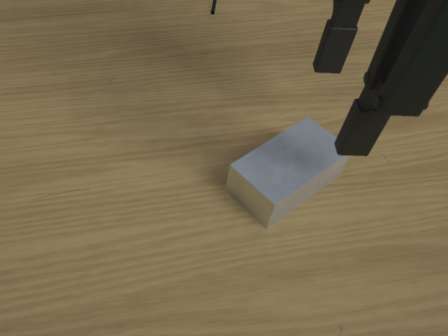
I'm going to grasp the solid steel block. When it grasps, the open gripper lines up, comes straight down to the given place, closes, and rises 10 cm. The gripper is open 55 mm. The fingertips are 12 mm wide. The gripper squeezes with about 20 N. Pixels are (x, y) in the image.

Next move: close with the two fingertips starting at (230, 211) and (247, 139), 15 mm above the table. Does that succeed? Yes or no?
No
